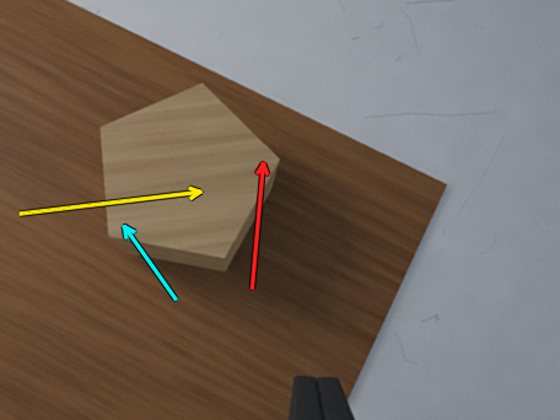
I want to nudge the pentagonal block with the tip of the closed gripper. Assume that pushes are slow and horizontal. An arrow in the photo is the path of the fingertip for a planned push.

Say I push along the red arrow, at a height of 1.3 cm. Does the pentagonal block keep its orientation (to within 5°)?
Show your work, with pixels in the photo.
The push goes from (252, 288) to (263, 163).
In the photo, it goes mostly up.
The center of mass is at (187, 186).
The push's line passes right of the center of mass.
Pushing up, right of the center of mass, turns it counterclockwise.
Answer: No.
